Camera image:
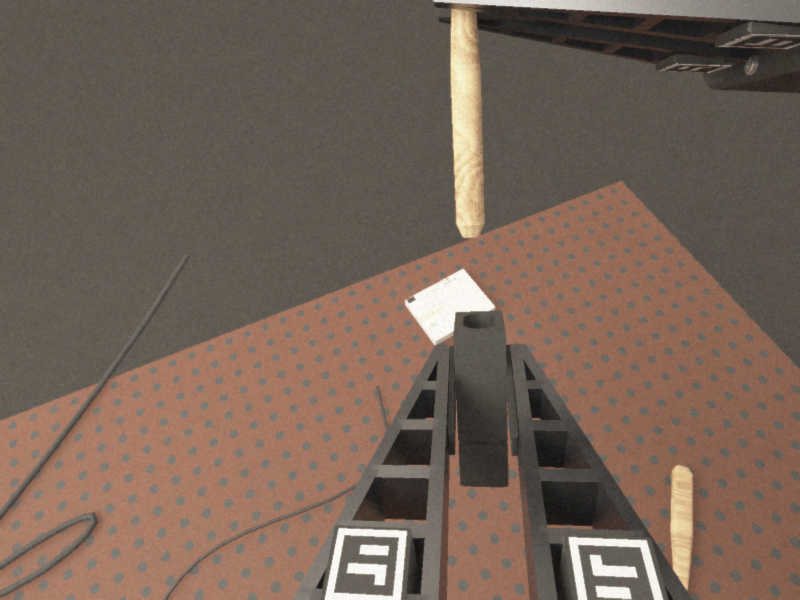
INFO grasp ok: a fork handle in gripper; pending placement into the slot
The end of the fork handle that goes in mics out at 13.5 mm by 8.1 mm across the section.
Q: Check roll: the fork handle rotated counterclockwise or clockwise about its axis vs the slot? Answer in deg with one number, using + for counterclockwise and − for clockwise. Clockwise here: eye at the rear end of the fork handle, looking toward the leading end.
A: -1
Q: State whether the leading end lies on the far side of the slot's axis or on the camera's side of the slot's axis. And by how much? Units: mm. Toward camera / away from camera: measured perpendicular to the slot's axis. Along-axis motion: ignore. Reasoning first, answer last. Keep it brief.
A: Leading end at (471, 235), slot at (478, 320)
Gap along the axis ≈ 27.3 mm
Pushed straight in, it lands at (474, 321)
Its miss has a component of 1.0 px towards the camera
Scale that way ≈ 0.99 px/mm
Offset = 1.0 / 0.99 = 1.0 mm
=> camera's side, 1.0 mm
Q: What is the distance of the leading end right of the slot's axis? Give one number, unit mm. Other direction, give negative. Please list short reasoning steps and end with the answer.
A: Leading end at (471, 235), slot at (478, 320)
Gap along the axis ≈ 27.3 mm
Pushed straight in, it lands at (474, 321)
Its miss has a component of 4.8 px left
Scale that way ≈ 3.22 px/mm
Offset = 4.8 / 3.22 = 1.5 mm
=> -1.5
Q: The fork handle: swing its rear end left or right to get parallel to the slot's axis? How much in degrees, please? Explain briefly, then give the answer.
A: Leading end at (471, 235)
50 mm back along its center line: (465, 56)
If it were straight, that would be at (464, 56)
The difference has a component of 0.4 px right
At about 3.66 px/mm, that's 0.4 / 3.66 = 0.1 mm
Its rear end leans asin(0.1 / 50) = 0° that way
=> 0°
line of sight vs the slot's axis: 72°
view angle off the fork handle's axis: 81°
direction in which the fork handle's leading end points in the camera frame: [0.07, 0.96, 0.25]
